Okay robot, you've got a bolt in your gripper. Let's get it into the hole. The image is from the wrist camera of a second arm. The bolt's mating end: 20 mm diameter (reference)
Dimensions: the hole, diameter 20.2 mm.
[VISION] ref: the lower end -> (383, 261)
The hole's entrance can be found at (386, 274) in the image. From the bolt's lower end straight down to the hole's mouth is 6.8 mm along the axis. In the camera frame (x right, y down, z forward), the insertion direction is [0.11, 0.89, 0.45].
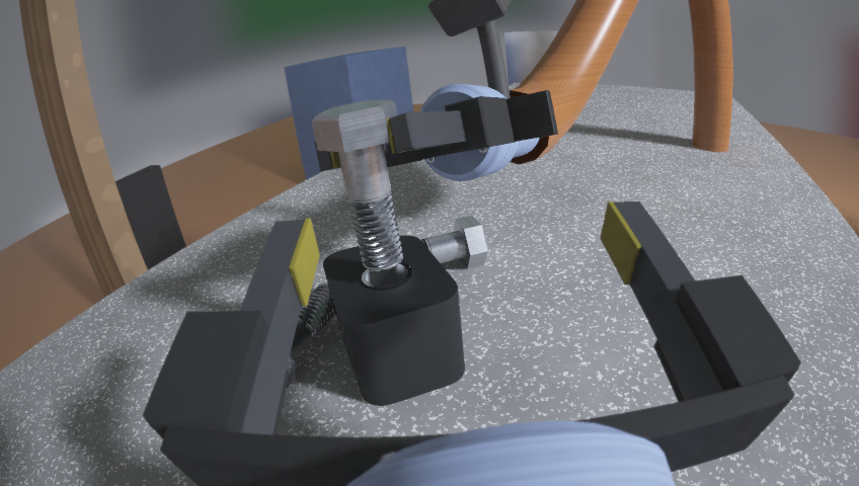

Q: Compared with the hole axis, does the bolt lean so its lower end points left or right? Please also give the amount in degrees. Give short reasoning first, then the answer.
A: Lower end at (383, 261)
50 mm back along its center line: (362, 159)
If it were straight, that would be at (365, 159)
The difference has a component of 2.2 px left
At about 2.34 px/mm, that's 2.2 / 2.34 = 0.9 mm
Its top leans asin(0.9 / 50) = 1° that way, so its lower end points right
Final answer: 1 degree right
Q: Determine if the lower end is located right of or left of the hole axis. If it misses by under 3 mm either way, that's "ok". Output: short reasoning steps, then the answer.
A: Lower end at (383, 261), hole at (386, 274)
Gap along the axis ≈ 6.8 mm
Pushed straight in, it lands at (385, 273)
Its miss has a component of 1.2 px left
Scale that way ≈ 2.09 px/mm
Offset = 1.2 / 2.09 = 0.6 mm
Final answer: ok
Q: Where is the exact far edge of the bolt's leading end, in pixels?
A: (381, 252)
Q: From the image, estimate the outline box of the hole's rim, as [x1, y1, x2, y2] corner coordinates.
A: [365, 263, 407, 285]
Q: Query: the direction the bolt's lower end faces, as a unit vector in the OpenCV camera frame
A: [0.13, 0.89, 0.45]
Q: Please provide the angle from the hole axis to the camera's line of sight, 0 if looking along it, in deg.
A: 60
